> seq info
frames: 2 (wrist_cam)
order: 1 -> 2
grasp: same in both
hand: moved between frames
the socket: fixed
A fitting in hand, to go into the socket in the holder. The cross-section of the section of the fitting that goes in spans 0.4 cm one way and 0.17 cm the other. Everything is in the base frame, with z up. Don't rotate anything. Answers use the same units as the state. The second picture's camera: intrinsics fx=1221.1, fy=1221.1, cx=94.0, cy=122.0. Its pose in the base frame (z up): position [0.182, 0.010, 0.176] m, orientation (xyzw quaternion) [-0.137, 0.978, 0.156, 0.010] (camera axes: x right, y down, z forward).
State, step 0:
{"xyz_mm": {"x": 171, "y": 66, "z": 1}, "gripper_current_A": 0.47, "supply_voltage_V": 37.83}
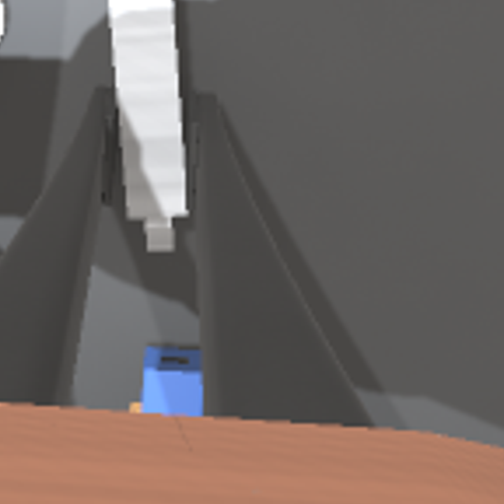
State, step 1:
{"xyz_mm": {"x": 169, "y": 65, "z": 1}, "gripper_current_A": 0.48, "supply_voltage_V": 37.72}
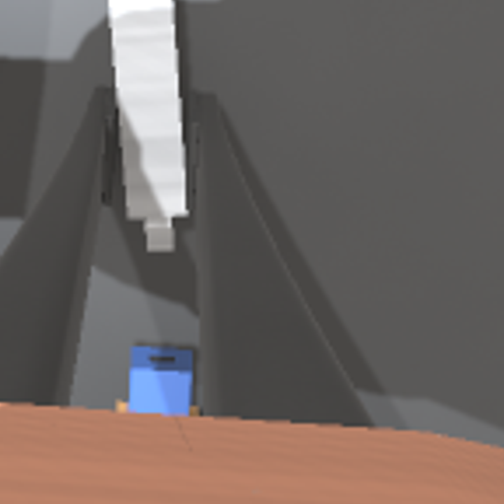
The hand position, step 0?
{"x": 171, "y": 66, "z": 1}

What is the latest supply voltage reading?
37.72 V

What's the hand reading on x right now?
169
